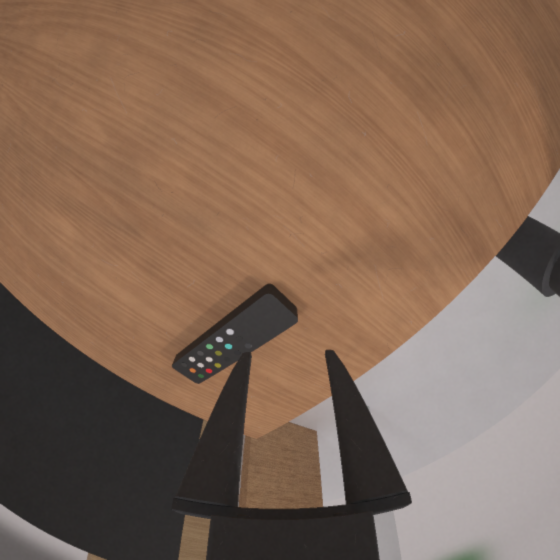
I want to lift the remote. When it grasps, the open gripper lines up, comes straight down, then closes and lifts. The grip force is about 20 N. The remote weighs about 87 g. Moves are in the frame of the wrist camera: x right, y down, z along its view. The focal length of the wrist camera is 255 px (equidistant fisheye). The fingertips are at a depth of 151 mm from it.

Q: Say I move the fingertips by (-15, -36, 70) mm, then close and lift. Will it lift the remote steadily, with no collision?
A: No
